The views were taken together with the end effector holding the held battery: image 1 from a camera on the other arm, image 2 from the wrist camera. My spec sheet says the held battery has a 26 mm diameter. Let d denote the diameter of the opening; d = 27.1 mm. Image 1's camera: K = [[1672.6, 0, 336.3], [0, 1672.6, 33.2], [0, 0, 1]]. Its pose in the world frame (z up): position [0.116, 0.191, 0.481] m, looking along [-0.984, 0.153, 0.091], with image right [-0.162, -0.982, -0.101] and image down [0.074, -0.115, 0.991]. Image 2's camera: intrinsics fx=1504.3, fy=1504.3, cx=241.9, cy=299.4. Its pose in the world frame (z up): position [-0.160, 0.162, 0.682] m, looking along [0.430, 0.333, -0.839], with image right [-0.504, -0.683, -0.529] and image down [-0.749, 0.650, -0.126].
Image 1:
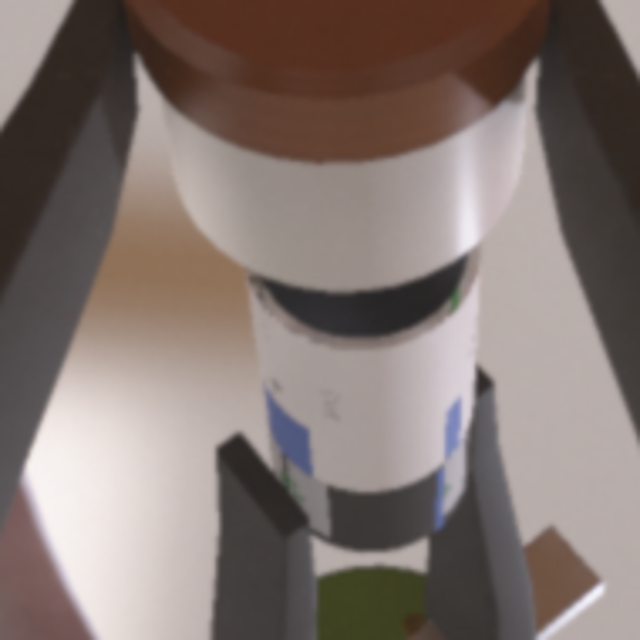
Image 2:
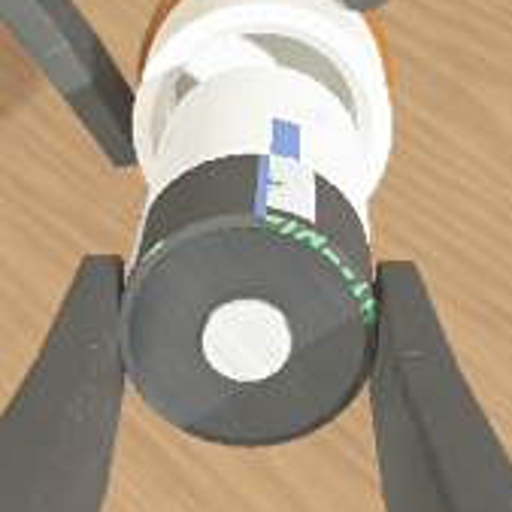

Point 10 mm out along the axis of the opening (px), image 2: [260, 156]
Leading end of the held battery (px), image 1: [362, 246]
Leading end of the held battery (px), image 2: [259, 161]
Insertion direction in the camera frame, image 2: [0.03, -0.43, 0.90]
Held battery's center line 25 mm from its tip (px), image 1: [367, 363]
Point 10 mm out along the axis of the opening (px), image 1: [350, 201]

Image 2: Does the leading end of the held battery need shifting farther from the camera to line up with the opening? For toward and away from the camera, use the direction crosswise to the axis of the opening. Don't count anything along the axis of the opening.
Yes
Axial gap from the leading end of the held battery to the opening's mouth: 17 mm
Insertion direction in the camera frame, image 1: [-0.04, -0.66, -0.75]
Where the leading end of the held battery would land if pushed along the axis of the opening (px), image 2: [262, 120]
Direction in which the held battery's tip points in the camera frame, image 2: [0.04, -0.43, 0.90]

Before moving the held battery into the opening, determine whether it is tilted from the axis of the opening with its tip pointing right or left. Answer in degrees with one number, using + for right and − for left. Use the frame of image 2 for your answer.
0.4

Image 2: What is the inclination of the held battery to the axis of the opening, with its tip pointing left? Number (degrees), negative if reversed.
-0.4
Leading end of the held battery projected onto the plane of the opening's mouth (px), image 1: [357, 154]
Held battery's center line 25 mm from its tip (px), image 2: [254, 237]
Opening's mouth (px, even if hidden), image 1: [347, 144]
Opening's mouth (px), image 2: [261, 131]

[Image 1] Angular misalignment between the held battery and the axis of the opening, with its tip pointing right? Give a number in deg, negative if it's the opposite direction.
0.3

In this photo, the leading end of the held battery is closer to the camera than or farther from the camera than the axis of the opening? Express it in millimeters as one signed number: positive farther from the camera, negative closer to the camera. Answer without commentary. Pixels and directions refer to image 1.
-1

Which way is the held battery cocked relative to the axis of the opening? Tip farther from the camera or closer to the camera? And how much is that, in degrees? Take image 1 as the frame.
0.3 degrees farther
